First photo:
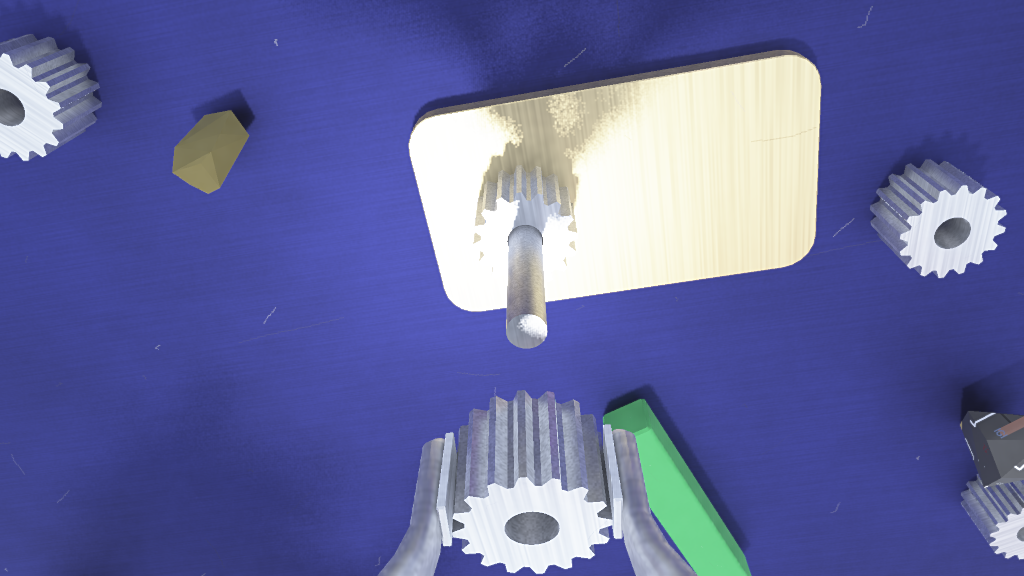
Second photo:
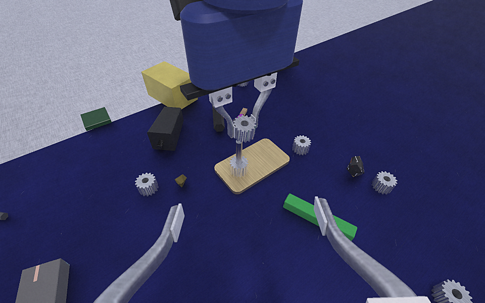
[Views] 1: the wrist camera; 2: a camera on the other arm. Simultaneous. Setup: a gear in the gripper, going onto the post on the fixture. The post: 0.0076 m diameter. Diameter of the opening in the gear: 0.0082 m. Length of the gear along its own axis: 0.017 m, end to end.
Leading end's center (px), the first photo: (529, 440)
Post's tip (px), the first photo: (526, 331)
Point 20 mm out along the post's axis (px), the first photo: (527, 401)
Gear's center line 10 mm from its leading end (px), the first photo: (530, 490)
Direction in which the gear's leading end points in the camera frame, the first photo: [0.00, -0.60, 0.80]
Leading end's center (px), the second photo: (243, 134)
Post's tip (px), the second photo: (239, 141)
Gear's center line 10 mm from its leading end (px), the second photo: (244, 127)
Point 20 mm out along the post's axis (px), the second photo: (239, 128)
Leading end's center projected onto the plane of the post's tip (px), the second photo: (243, 146)
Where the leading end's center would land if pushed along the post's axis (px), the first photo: (528, 372)
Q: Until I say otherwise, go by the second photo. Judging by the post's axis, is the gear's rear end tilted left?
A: No
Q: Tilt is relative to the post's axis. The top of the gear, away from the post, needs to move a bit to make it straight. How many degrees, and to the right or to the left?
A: 4° to the left
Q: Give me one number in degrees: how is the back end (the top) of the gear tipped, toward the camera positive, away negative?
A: +6°
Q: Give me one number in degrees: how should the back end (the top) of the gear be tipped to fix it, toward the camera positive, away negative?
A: -6°
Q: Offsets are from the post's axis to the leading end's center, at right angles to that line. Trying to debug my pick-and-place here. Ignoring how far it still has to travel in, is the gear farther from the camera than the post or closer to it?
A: Closer
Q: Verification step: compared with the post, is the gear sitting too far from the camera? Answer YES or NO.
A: NO
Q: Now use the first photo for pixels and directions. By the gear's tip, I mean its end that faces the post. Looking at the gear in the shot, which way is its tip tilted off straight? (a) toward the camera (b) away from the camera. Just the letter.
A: a
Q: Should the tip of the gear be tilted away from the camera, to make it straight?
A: Yes
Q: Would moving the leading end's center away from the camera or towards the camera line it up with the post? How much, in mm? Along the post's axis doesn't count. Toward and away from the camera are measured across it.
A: 9.2 mm towards
